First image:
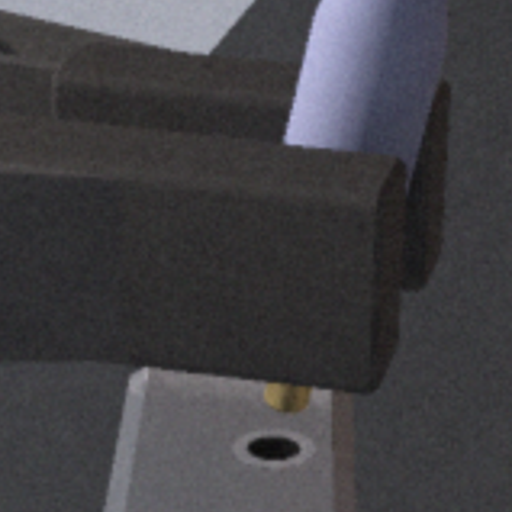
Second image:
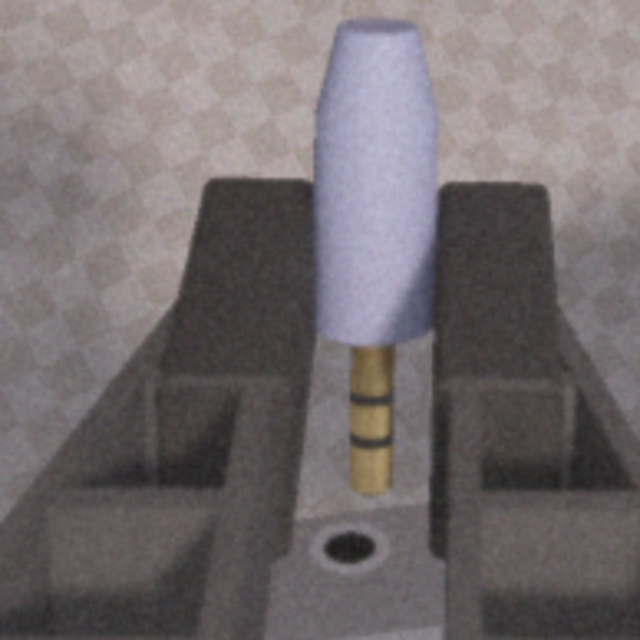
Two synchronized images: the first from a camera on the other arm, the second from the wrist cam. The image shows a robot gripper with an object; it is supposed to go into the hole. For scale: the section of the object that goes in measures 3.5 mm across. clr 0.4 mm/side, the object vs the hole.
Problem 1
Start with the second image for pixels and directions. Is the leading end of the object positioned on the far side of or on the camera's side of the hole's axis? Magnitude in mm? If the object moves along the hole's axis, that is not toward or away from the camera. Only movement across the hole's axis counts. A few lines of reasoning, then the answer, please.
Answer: The second image: tip at (371, 490), hole at (349, 548)
The first image: tip at (284, 405), hole at (273, 448)
Let g be the gap along the axis, d the offset away from the second image's camera, and s the offset to the right in the second image
s ≈ 1.6 mm
In the second image it looks 4.4 mm out along the axis: 0.79 g + 0.61 d = 4.4
In the first image it looks 0.8 mm across the axis (right is positive): 0.98 d - 0.19 s = 0.8
Solving: g = 4.7 mm, d = 1.1 mm
Answer: far side, 1.1 mm

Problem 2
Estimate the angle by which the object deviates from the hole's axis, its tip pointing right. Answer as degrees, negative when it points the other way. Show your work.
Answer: Tip at (371, 490)
30 mm back along its center line: (376, 126)
If it were straight, that would be at (375, 155)
The difference has a component of 1.1 px right
At about 13.28 px/mm, that's 1.1 / 13.28 = 0.1 mm
Its rear end leans asin(0.1 / 30) = 0° that way
Answer: 0

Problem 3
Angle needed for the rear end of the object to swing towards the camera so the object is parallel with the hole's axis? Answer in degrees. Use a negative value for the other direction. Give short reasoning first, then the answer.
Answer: If it were straight, the object would be seen about 54° from end-on
It's seen about 66° from end-on
Its rear end leans 66 - 54 = 12° away from the camera, so its tip points towards the camera
Answer: +12
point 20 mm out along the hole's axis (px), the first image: (278, 210)
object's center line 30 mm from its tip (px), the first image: (378, 41)
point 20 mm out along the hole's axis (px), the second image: (351, 333)
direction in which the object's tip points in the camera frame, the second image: [-0.03, 0.98, 0.19]
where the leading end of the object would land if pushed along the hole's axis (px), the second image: (370, 539)
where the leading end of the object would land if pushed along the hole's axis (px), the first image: (283, 459)

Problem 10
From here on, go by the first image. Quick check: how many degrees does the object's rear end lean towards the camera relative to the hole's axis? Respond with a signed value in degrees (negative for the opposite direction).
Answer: +2

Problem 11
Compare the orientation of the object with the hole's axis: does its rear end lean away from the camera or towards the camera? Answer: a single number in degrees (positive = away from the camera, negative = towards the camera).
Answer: -2

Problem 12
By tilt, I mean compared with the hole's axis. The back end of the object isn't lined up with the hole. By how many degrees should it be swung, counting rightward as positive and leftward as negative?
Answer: -11°

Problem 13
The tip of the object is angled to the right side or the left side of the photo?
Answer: It is angled to the left side.
